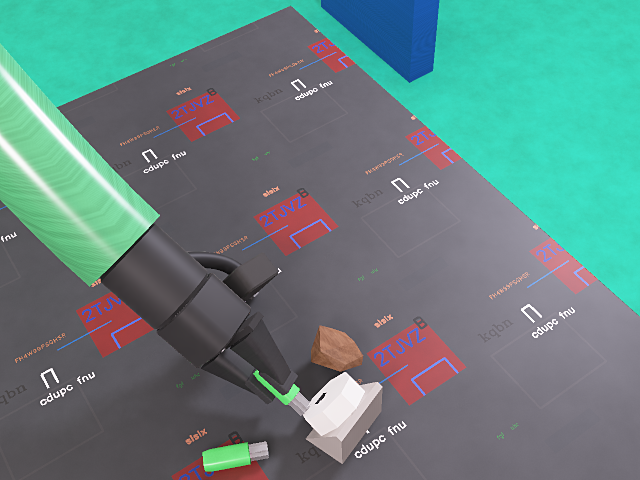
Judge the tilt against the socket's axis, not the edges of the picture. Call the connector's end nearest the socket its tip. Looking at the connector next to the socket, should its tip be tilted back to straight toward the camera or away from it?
Its tip should be tilted back away from the camera.
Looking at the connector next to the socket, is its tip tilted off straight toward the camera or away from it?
Its tip is tilted off toward the camera.
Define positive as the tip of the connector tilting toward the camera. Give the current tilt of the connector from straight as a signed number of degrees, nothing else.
7
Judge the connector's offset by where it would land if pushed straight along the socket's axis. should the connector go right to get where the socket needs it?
yes
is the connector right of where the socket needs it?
no
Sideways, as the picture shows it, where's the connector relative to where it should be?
Too far left
